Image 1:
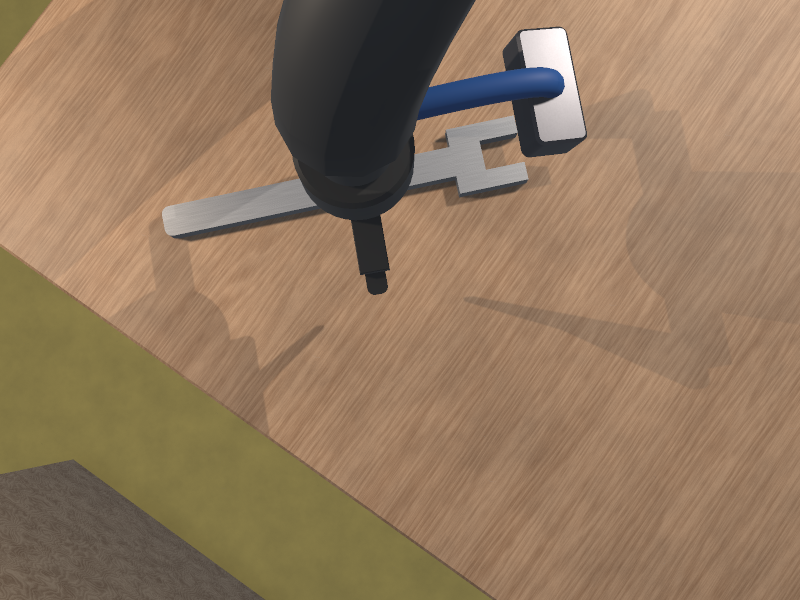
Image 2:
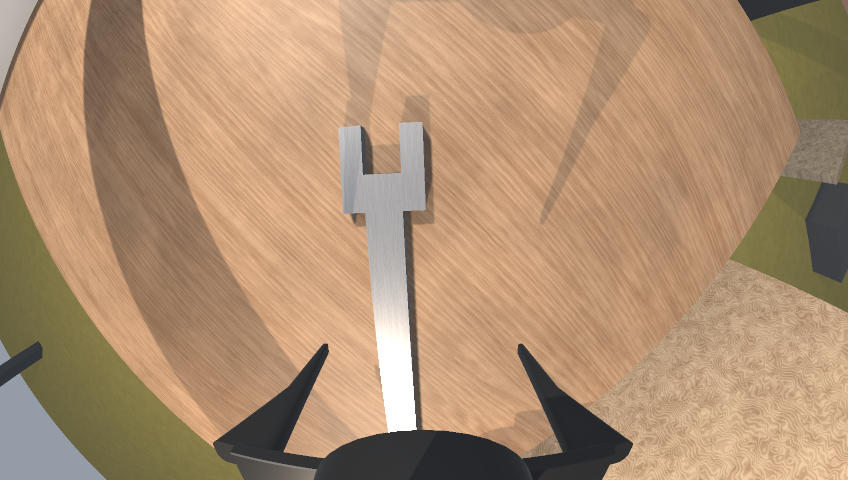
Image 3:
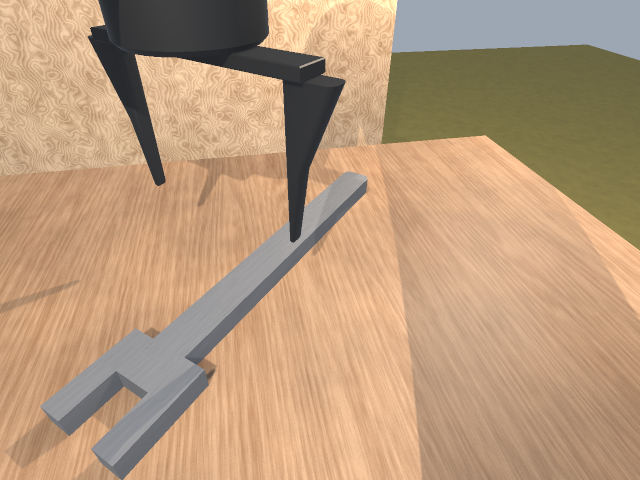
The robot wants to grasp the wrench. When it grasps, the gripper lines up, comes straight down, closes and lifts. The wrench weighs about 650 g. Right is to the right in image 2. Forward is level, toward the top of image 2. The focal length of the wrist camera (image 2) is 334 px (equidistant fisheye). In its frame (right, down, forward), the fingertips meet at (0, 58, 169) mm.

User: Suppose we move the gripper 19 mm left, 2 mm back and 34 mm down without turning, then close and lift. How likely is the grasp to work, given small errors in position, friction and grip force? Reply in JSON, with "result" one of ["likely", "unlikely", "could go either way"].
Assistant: {"result": "unlikely"}
